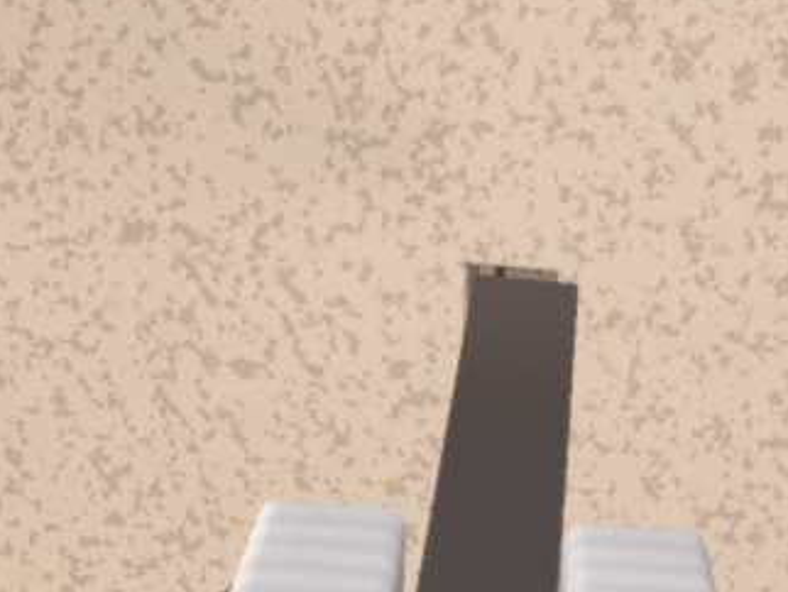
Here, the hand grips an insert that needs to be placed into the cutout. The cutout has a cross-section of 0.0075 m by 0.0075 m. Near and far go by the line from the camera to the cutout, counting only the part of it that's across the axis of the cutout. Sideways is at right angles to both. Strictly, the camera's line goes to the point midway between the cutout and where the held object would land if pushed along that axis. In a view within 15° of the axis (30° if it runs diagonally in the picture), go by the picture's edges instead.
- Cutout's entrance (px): (511, 313)
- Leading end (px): (523, 328)
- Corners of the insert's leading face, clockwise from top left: (474, 274), (579, 283), (571, 380), (470, 372)
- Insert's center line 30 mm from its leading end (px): (497, 547)
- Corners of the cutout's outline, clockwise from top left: (467, 264), (558, 271), (553, 362), (465, 354)
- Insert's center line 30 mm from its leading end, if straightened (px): (459, 474)
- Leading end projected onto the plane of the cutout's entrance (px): (557, 251)
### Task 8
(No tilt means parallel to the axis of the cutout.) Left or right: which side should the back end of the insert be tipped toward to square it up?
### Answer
Left
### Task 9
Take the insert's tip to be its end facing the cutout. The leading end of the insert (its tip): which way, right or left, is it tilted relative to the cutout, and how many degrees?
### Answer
Left, 7°
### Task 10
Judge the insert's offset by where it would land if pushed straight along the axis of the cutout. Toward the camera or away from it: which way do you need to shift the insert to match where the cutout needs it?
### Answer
Away
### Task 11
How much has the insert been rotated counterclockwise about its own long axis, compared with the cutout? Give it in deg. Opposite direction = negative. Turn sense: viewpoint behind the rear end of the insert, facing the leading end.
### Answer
-2
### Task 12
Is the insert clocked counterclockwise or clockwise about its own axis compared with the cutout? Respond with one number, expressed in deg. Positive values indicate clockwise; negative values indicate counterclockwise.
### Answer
2
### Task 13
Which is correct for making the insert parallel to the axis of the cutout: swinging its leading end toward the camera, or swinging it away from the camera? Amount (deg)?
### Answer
Away, 6 deg
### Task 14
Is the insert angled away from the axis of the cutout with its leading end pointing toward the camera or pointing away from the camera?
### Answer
Toward
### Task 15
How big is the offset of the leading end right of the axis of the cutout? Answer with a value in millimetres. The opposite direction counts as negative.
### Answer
1
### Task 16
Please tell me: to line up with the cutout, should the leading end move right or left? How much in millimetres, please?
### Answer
Left, 1 mm
